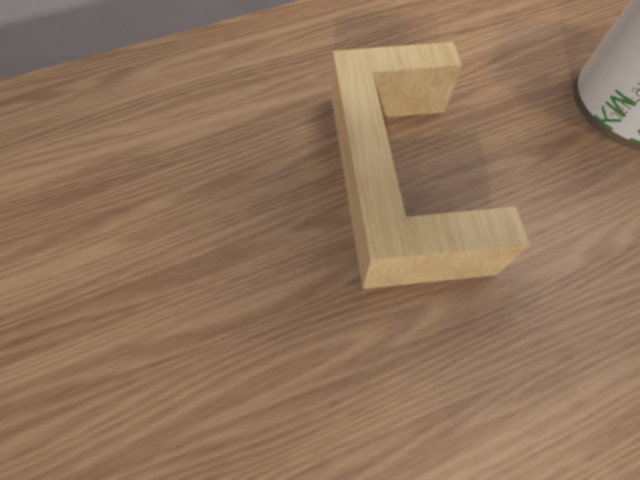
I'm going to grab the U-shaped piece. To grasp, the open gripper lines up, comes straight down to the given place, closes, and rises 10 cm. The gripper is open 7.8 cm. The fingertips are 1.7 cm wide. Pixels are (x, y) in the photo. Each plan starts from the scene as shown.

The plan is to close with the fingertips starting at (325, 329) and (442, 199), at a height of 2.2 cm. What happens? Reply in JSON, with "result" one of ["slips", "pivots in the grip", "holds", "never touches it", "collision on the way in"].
{"result": "holds"}

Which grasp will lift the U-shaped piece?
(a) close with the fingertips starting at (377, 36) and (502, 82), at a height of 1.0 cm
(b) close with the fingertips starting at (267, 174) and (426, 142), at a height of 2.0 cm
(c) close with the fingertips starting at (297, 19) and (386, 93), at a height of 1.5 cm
(b)

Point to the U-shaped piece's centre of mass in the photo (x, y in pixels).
(392, 158)

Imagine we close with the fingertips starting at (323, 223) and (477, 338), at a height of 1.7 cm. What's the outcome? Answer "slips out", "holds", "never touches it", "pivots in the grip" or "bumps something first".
slips out

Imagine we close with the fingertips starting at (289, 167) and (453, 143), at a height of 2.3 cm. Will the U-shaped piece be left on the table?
No

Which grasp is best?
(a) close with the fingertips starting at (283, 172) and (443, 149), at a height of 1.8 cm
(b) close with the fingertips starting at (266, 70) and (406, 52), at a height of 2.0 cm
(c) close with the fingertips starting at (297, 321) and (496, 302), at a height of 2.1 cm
(a)

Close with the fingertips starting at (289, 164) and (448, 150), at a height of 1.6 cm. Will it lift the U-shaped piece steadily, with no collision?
Yes.

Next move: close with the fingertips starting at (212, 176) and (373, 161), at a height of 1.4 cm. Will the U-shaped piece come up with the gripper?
No
